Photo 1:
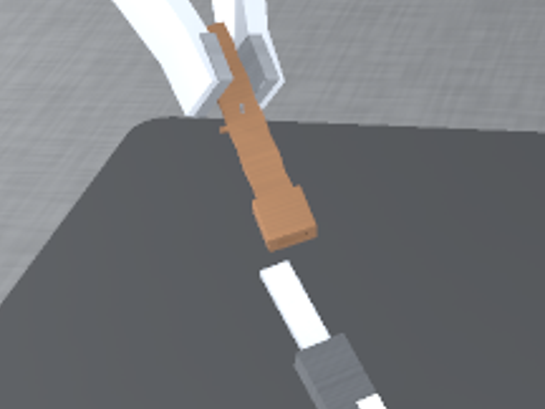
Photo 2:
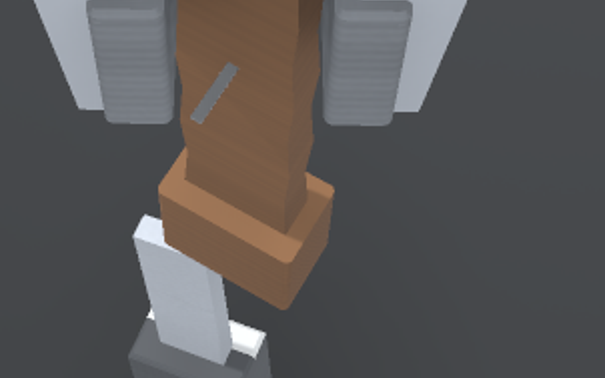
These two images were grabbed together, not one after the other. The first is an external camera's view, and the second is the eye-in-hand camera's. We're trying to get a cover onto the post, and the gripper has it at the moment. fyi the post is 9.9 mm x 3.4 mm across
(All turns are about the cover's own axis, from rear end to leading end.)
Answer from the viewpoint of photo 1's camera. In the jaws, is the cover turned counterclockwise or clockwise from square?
Counterclockwise
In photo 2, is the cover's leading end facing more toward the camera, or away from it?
Away
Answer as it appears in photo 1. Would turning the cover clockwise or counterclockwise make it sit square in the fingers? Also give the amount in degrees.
30° clockwise
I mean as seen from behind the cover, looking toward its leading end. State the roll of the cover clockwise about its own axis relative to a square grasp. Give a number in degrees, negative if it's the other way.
30
